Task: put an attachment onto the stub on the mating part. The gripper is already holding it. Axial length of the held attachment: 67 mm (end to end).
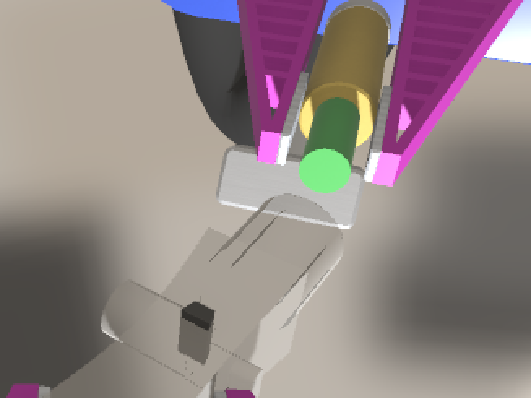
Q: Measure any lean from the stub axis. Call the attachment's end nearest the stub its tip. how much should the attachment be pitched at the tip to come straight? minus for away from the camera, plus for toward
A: -9°

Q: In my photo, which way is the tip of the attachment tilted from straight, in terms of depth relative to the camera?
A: Toward the camera

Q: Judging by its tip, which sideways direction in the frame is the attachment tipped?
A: Right

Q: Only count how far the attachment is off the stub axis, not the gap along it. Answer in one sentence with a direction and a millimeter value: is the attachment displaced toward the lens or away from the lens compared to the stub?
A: It is displaced 3.3 mm away from the lens.

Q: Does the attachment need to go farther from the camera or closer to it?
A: Closer to the camera, by 3.3 mm.

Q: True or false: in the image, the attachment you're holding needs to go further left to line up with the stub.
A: False

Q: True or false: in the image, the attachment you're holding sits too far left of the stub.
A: True

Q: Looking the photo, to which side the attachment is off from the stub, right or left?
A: Left
